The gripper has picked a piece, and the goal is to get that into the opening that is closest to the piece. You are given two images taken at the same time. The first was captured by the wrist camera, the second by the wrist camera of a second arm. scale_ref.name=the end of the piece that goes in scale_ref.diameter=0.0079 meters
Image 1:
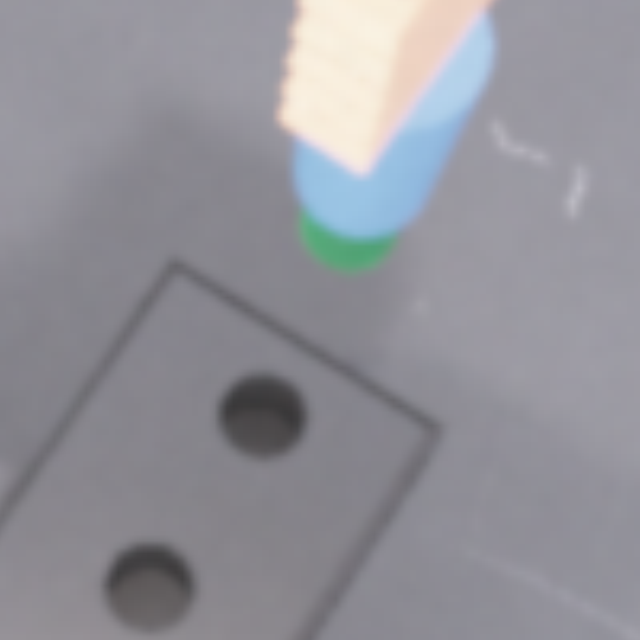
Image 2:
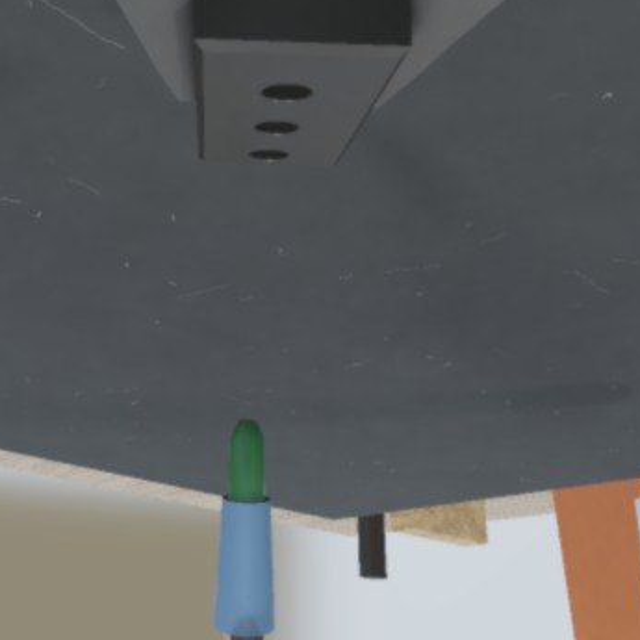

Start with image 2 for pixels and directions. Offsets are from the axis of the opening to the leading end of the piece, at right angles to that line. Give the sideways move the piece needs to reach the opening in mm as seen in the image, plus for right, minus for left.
+3.3 mm

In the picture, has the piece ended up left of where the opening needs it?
Yes

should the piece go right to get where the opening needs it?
yes

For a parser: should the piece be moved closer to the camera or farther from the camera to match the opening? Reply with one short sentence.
It should be moved closer to the camera.

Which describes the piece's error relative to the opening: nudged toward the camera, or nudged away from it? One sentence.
It's nudged away from the camera.

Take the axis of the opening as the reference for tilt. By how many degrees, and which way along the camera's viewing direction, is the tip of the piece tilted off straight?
2° toward the camera

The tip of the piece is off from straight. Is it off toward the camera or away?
toward

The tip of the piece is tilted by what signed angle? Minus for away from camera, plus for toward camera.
+2°
